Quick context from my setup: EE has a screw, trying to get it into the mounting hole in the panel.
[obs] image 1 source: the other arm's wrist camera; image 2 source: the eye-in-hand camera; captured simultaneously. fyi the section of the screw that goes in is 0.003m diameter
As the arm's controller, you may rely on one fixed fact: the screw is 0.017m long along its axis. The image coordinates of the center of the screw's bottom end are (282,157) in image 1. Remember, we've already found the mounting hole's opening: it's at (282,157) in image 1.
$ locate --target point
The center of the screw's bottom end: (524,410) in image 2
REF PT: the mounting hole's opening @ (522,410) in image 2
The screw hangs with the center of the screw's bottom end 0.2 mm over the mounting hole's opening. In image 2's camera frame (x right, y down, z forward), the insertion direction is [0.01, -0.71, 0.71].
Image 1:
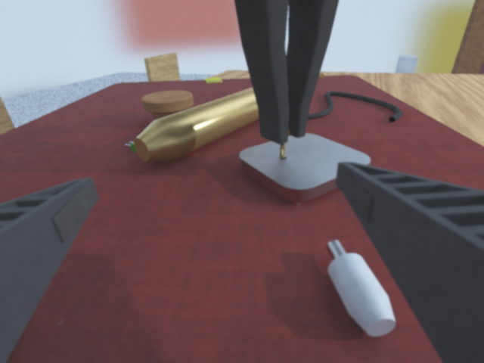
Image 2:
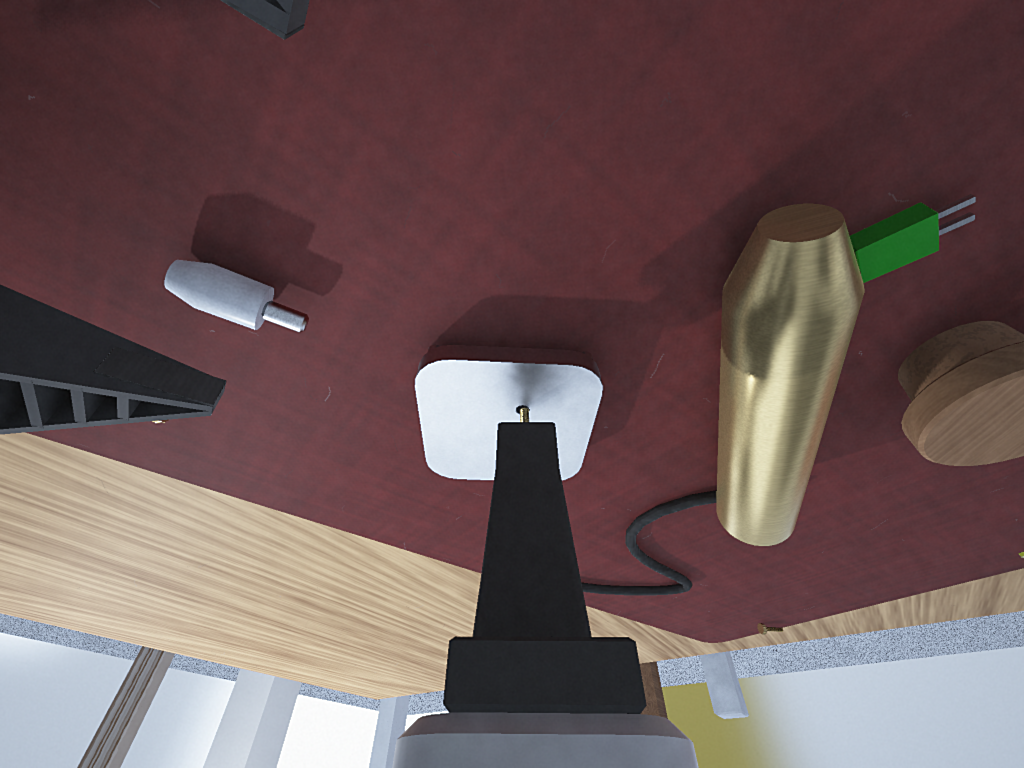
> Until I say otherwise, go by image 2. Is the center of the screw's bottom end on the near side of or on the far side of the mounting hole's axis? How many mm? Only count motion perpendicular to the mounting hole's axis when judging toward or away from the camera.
0.0 mm
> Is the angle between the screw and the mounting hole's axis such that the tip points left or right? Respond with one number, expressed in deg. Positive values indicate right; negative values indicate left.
0
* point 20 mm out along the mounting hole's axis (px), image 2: (523,461)
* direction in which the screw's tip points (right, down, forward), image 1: [0.04, 0.86, 0.50]
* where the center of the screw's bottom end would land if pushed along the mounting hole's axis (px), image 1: (282,157)
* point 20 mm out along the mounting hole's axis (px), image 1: (284,125)
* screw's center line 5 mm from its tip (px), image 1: (282,149)
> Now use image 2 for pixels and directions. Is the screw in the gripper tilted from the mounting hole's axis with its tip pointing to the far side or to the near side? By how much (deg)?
Unclear from this view: somewhere between 15° to the near side and 13° to the far side. I'd look again from closer, or from another side.
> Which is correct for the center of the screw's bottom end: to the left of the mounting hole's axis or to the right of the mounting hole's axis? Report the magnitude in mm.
0.6 mm right
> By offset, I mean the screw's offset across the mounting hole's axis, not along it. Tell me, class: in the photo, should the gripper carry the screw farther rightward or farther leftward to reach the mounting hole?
It should carry it farther leftward.
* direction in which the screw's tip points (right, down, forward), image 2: [0.01, -0.71, 0.71]
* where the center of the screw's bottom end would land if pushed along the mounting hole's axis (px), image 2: (524,410)
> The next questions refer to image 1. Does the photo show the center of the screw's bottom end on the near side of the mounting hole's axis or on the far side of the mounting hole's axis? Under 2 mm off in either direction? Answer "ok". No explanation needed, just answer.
ok
